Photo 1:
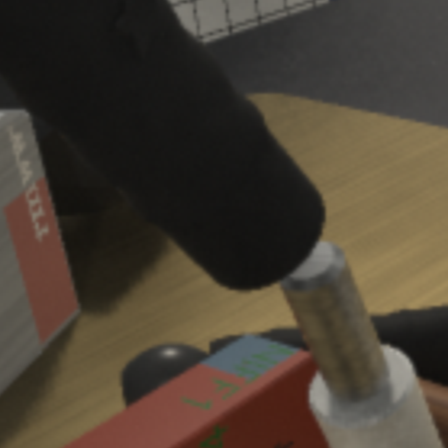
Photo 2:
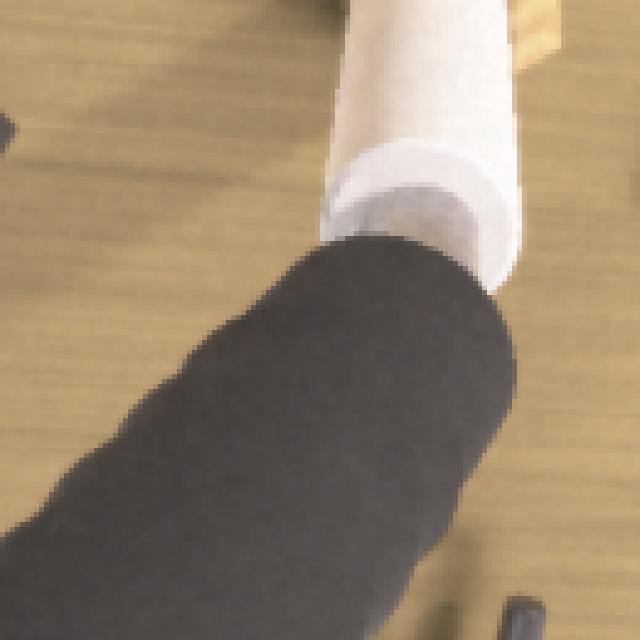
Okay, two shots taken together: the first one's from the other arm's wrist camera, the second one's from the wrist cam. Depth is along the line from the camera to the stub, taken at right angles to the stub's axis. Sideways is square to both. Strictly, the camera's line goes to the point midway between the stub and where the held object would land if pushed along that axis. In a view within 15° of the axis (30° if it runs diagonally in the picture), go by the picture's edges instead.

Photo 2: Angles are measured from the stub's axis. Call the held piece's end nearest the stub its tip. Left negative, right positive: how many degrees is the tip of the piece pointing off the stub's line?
15°
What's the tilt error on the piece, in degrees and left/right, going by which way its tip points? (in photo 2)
15° right
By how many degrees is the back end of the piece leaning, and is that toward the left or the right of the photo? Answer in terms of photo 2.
15°, toward the left.
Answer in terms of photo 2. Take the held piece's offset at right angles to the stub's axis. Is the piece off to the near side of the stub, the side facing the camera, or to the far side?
near
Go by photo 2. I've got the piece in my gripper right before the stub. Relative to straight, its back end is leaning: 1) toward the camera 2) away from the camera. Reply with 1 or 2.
1
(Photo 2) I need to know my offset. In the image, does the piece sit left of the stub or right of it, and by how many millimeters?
Left of it, 1.7 mm
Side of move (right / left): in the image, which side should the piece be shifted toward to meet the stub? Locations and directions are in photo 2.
Right
